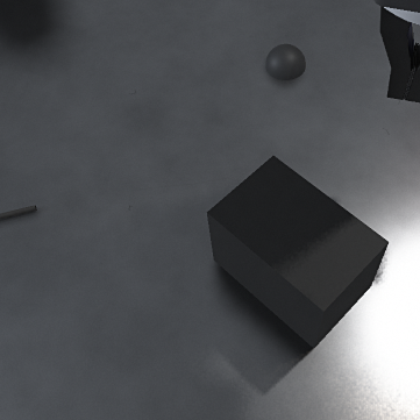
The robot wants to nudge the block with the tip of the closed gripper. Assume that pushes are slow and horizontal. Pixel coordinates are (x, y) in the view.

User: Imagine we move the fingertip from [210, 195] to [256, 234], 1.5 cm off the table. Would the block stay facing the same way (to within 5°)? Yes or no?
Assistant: Yes
